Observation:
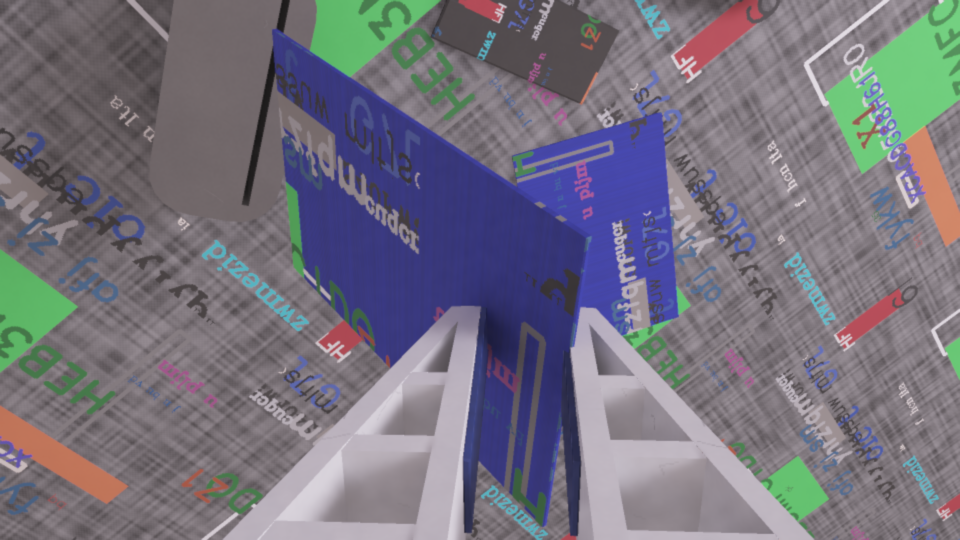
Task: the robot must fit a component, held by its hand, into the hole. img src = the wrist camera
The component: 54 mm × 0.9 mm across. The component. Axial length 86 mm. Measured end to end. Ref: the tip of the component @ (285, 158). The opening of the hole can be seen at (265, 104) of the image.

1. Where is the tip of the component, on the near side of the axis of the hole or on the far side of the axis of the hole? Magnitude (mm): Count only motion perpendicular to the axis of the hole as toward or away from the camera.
0 mm
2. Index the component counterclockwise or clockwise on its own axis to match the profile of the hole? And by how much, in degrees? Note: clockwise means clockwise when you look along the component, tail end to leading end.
18 degrees clockwise
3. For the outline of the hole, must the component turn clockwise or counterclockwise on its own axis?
clockwise
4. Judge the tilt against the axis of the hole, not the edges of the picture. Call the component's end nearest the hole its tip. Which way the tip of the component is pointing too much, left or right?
It points too much to the left.
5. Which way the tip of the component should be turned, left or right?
It should be turned to the right.
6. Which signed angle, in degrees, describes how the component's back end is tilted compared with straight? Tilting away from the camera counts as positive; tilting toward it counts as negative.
+8°
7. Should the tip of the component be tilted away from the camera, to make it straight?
Yes
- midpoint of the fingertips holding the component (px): (522, 336)
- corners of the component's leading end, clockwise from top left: (271, 36), (276, 35), (296, 260), (292, 261)
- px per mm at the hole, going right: 4.2
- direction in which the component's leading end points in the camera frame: [-0.60, -0.48, 0.64]
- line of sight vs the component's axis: 35 degrees
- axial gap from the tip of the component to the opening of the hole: 40 mm
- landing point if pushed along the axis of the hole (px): (276, 104)
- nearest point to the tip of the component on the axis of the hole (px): (271, 159)
